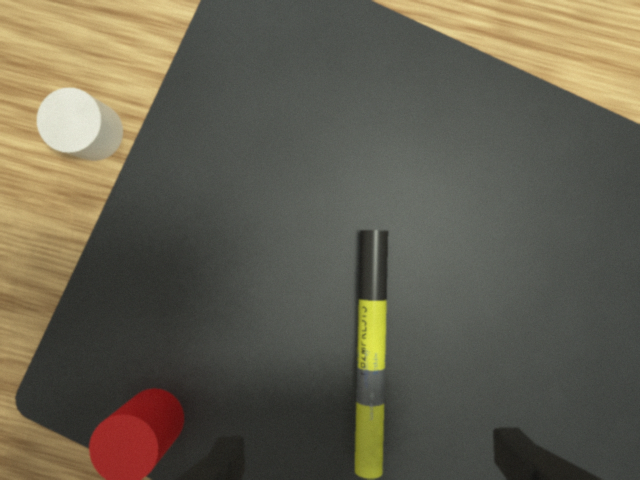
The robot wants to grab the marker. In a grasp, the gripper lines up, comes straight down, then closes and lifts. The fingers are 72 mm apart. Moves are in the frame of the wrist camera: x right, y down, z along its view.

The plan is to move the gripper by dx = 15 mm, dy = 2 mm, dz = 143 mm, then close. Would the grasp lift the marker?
Yes
